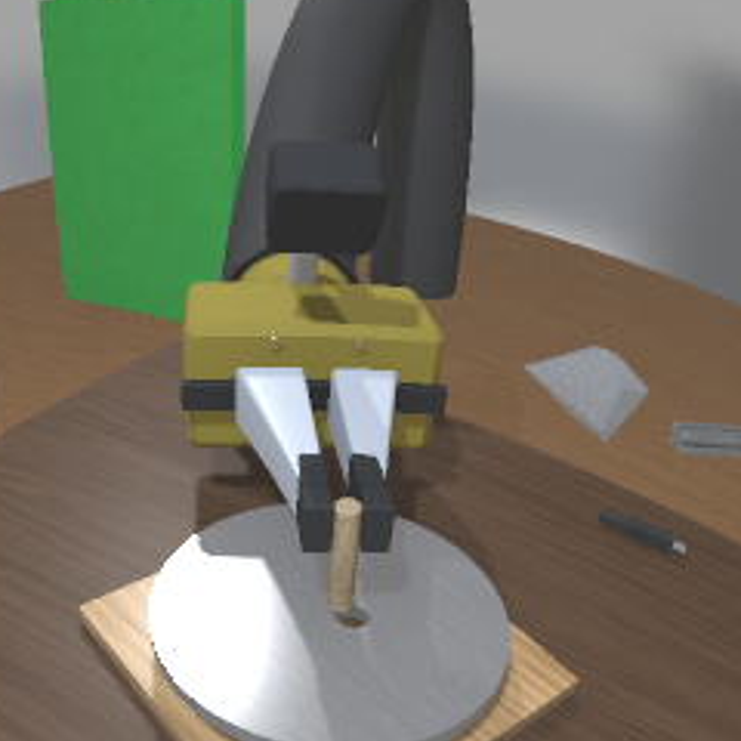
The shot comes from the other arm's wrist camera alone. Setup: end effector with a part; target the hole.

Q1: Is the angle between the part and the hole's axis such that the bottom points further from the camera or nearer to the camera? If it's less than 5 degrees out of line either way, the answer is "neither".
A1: neither
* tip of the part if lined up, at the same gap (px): (353, 609)
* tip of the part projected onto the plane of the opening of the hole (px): (339, 610)
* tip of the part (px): (339, 605)
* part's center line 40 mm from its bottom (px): (347, 510)
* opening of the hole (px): (352, 614)

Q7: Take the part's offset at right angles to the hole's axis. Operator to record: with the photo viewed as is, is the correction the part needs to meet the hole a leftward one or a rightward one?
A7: Rightward

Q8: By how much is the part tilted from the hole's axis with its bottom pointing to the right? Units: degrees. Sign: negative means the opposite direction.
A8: 2
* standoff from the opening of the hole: 2.4 mm
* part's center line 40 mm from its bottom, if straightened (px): (351, 510)
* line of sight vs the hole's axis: 48 degrees

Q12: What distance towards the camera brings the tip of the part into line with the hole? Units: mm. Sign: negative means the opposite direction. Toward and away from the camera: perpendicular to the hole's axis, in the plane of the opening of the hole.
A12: 0.9
